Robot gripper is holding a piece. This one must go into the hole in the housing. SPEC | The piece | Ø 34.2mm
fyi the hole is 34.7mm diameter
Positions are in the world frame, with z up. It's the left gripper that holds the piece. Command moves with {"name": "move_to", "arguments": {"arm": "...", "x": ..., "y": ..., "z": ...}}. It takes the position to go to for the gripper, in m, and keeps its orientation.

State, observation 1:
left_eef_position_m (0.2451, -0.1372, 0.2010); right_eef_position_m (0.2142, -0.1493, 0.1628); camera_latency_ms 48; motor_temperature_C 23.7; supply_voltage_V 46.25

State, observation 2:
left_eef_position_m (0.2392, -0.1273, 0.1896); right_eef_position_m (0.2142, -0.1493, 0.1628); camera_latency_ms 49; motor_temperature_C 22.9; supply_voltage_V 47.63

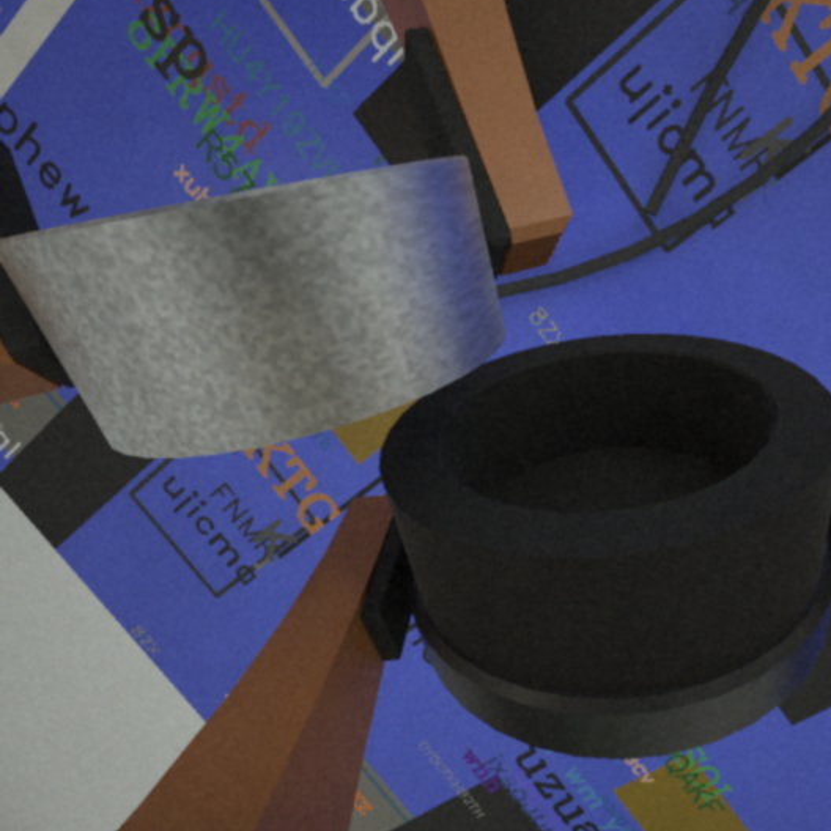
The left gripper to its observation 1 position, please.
{"name": "move_to", "arguments": {"arm": "left", "x": 0.2451, "y": -0.1372, "z": 0.2010}}

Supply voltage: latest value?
47.63 V
